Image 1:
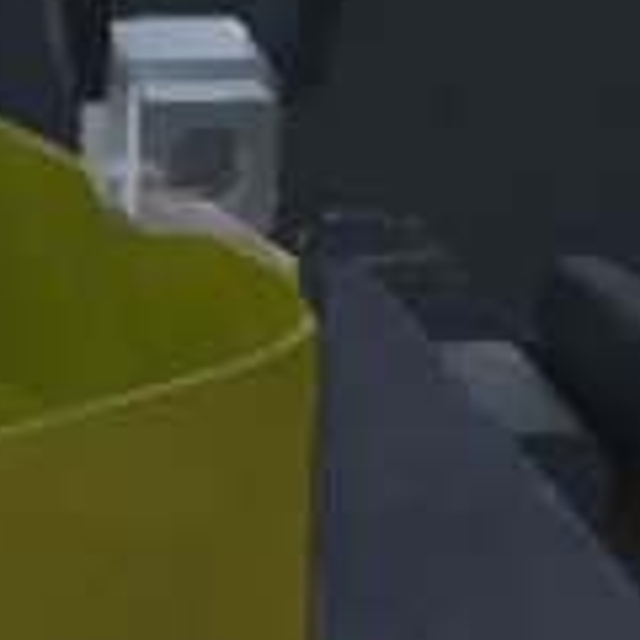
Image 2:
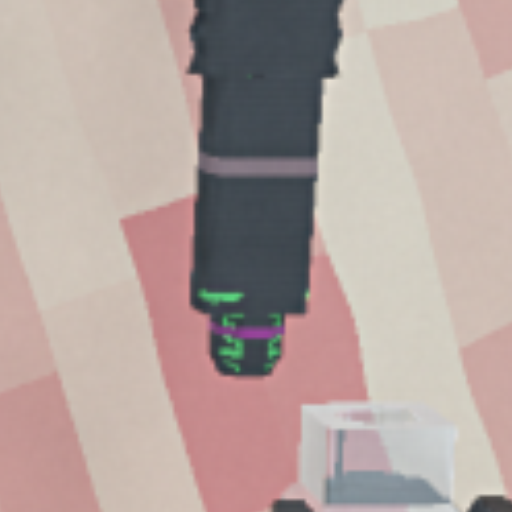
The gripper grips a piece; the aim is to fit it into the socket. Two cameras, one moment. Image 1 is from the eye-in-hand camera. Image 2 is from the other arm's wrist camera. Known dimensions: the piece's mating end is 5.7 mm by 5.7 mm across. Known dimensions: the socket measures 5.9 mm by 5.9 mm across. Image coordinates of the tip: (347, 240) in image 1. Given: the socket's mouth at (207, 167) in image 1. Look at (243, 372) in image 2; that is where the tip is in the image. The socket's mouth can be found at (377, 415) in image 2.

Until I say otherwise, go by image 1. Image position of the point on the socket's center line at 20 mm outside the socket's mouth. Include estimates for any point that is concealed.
(252, 239)
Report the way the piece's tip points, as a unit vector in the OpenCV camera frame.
[0.07, -0.25, 0.97]
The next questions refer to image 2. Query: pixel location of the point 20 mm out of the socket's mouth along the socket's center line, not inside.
(388, 167)
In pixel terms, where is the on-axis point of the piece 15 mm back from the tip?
(255, 191)
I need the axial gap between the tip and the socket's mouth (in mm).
2.8
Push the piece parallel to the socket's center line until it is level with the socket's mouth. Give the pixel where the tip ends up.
(242, 405)
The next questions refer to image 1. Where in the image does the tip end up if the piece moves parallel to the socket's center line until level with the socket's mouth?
(339, 230)
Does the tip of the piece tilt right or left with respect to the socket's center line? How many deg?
2 degrees right
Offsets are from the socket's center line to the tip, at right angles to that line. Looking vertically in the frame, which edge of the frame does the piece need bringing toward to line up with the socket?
The top edge
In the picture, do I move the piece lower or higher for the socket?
Move it higher in the picture.
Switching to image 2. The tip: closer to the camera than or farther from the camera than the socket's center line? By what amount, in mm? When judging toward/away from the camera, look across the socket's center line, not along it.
2.5 mm farther
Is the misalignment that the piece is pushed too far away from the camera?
Yes
